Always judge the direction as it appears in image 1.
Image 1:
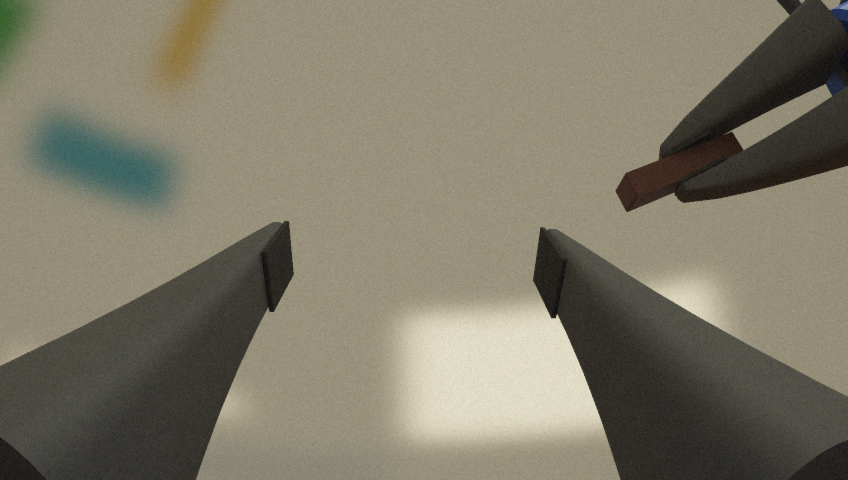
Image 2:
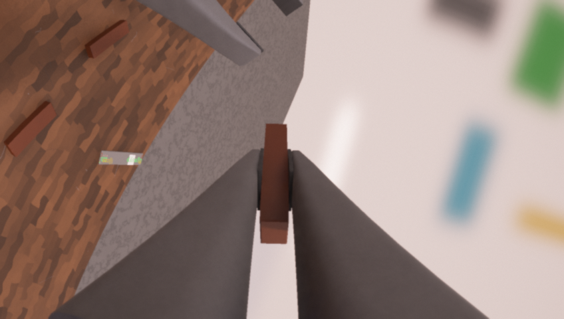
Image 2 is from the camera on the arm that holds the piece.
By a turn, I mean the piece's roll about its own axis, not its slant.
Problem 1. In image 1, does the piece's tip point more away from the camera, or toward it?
Toward
